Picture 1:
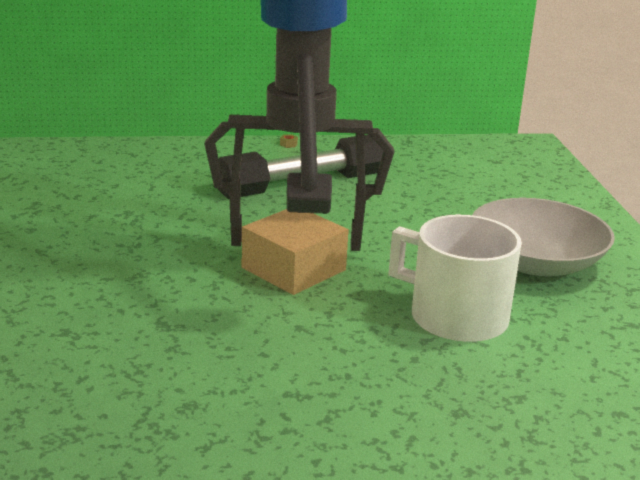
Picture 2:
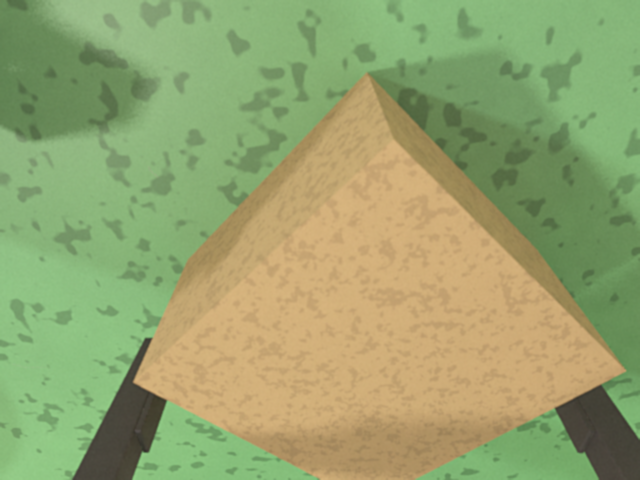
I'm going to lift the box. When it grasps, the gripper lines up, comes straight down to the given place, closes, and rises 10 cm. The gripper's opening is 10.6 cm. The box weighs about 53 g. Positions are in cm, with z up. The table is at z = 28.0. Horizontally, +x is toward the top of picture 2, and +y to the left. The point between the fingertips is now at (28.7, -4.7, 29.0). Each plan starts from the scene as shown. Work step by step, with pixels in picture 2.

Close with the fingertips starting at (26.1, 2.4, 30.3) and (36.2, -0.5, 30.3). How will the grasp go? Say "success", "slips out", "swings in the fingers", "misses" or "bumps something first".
Open fingertips: (121, 440) and (147, 107)
Their height above the table: 2.3 cm
Way in: clear.
Between the pads: nothing. They close 0.3 cm to the side of it.
Answer: misses

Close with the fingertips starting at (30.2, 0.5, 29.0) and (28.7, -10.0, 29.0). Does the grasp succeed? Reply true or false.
Open fingertips: (173, 308) and (532, 347)
Their height above the table: 1.0 cm
Way in: clear.
The fingers overlap it by 3.4 cm from their tips.
They meet a corner or a slope.
That's too steep for friction to hold.
Answer: false

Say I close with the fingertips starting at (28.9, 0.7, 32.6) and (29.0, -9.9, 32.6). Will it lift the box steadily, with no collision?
Open fingertips: (130, 458) and (596, 459)
Their height above the table: 4.6 cm
Way in: clear.
Between the pads: nothing. They close 0.3 cm short of it.
Answer: No
